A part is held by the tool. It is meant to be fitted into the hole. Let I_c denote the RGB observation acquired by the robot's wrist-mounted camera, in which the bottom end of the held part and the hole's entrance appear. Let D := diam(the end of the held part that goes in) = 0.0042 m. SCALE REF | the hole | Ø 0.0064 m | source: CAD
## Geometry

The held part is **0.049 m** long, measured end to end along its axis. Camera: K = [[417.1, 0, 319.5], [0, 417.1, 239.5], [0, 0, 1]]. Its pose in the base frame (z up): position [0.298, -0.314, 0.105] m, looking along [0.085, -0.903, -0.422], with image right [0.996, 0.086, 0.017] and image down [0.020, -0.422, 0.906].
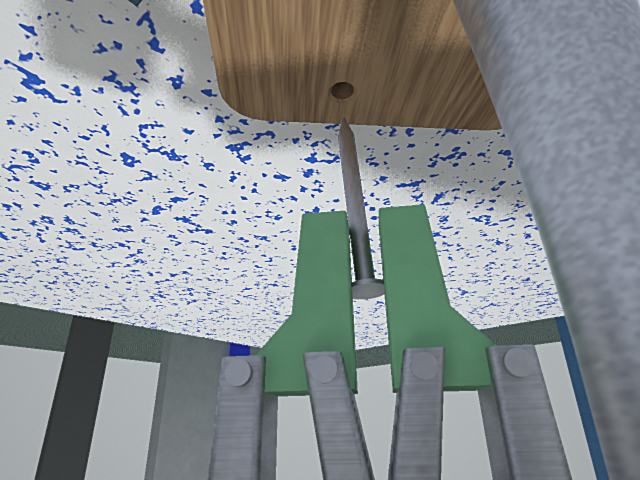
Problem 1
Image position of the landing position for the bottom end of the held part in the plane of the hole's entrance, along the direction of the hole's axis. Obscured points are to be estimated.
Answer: (342, 93)
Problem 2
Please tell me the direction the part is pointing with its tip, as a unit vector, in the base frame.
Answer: [-0.05, -0.06, -1.00]
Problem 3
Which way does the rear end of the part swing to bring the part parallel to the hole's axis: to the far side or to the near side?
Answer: far side
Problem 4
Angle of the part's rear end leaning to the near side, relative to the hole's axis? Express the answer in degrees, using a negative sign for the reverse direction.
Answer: 3
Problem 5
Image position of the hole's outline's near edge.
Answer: (342, 84)
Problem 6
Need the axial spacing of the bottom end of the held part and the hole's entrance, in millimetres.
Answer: 8.6 mm
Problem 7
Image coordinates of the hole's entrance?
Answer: (342, 92)
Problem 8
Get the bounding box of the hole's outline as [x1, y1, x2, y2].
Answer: [330, 84, 354, 101]
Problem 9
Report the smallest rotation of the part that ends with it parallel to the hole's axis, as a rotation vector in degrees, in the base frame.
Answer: [4, -3, 0]
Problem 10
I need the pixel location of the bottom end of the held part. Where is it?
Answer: (343, 118)
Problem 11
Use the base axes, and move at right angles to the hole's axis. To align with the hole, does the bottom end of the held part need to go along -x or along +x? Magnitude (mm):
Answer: 0.0 mm
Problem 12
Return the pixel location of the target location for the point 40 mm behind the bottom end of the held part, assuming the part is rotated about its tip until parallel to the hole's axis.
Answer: (351, 258)
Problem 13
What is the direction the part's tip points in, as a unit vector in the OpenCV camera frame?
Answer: [-0.07, -0.88, 0.47]
